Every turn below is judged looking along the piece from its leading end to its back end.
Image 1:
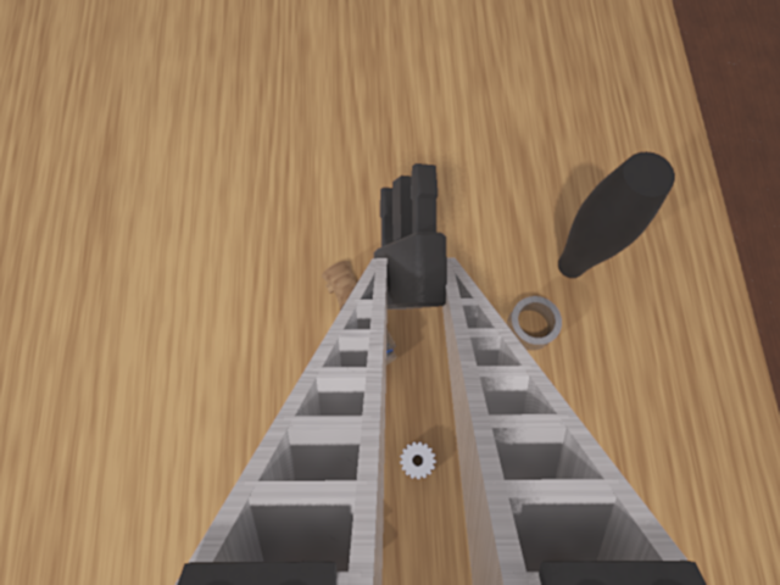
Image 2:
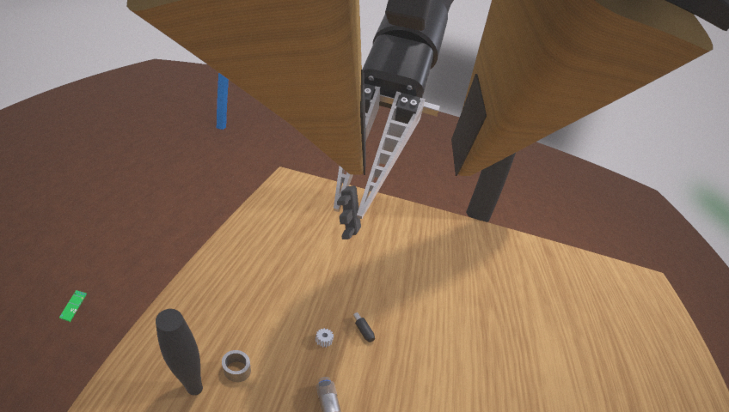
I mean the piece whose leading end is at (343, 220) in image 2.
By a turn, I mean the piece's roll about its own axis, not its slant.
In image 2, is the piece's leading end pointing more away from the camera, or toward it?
toward
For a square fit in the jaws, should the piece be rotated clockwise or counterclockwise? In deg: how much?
20.8° clockwise
